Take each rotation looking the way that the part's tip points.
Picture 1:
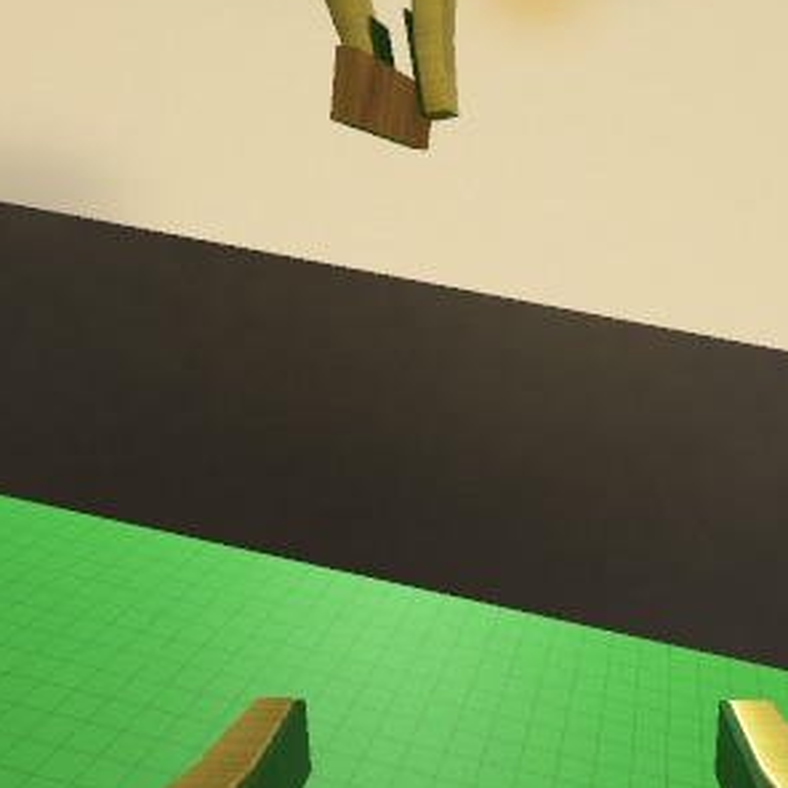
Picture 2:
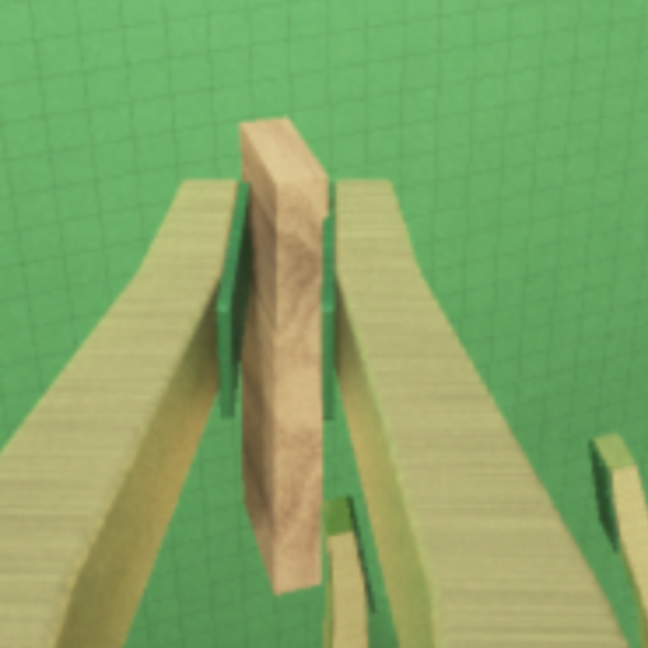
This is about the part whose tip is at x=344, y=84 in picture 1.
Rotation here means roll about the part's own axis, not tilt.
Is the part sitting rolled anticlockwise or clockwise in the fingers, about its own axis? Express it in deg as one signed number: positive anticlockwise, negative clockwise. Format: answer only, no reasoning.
19
